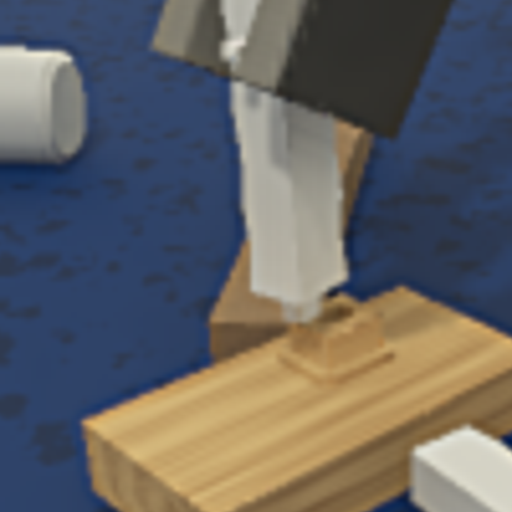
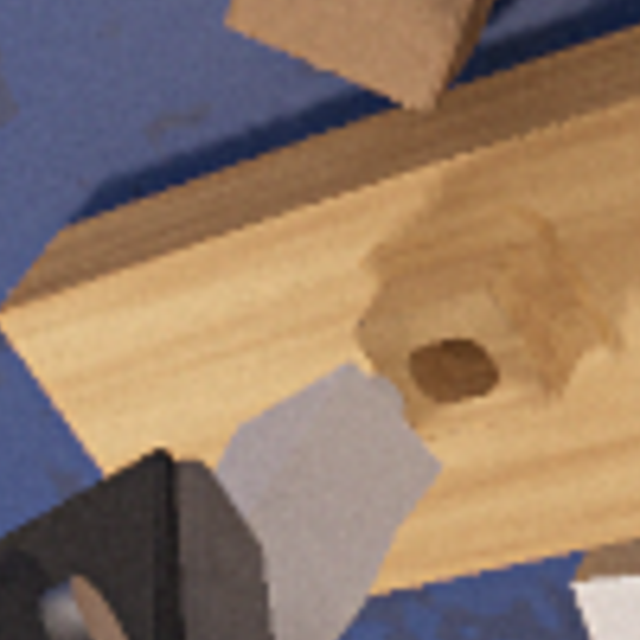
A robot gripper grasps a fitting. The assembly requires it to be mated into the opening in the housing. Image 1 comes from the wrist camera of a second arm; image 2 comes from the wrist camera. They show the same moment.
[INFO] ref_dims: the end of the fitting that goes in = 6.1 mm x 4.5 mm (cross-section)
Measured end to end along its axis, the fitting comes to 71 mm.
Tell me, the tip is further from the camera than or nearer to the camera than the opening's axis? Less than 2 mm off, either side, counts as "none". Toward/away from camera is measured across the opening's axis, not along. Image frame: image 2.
further
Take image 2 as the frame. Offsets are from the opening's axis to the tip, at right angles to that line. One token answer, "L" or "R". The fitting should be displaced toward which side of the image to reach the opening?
R
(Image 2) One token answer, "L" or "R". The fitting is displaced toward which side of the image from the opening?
L
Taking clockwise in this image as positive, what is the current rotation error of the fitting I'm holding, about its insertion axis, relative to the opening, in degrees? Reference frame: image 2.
-12°
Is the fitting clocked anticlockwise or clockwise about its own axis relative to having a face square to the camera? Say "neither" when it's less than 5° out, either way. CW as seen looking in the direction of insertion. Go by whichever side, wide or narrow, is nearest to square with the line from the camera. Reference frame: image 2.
clockwise
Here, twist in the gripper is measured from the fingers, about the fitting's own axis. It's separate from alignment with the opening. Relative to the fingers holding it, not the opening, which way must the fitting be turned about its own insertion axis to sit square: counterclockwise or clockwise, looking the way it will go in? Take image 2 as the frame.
Clockwise
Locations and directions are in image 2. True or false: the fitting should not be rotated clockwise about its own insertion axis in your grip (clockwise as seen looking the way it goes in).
False
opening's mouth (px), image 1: (335, 314)
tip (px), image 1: (302, 314)
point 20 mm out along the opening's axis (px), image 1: (330, 199)
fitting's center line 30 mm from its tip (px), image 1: (287, 131)
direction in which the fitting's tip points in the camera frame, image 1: [0.03, 0.88, 0.47]
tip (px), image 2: (366, 403)
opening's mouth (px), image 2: (453, 371)
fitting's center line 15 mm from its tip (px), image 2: (284, 531)
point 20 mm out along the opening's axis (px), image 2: (353, 553)
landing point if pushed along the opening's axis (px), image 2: (376, 386)
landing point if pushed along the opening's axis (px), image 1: (303, 326)
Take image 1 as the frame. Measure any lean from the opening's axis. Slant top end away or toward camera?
toward
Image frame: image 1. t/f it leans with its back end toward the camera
false
